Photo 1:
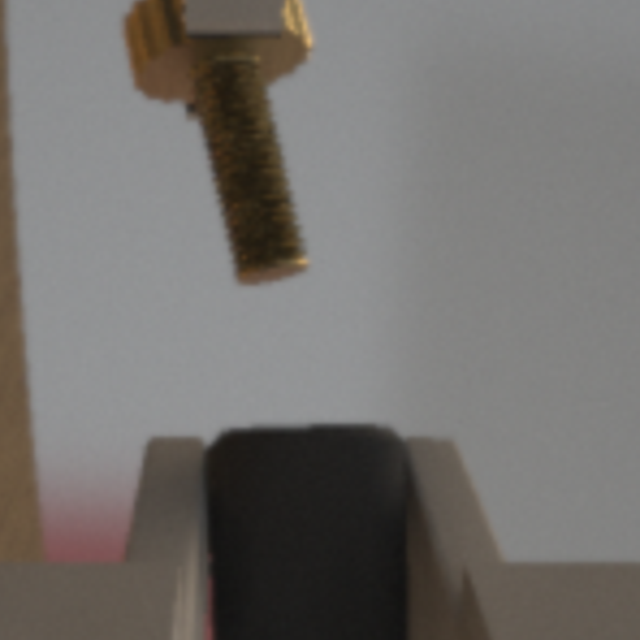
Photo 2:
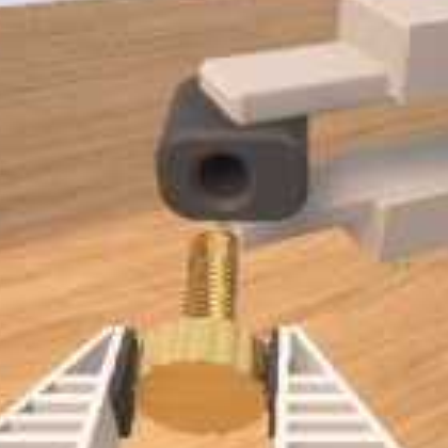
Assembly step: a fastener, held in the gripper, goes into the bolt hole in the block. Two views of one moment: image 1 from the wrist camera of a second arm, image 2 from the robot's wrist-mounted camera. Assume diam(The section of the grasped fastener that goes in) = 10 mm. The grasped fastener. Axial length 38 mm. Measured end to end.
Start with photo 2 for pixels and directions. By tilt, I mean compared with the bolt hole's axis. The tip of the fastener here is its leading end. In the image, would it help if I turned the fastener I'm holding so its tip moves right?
Yes

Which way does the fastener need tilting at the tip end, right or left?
Right

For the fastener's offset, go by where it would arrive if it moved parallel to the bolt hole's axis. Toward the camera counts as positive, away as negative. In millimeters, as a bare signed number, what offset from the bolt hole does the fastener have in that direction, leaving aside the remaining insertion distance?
-2.0

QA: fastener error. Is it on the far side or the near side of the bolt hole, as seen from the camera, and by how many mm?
Far side, 2.0 mm

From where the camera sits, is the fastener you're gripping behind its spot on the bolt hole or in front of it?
Behind

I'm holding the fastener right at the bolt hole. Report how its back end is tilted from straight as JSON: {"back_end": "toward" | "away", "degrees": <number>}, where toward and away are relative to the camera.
{"back_end": "away", "degrees": 11}
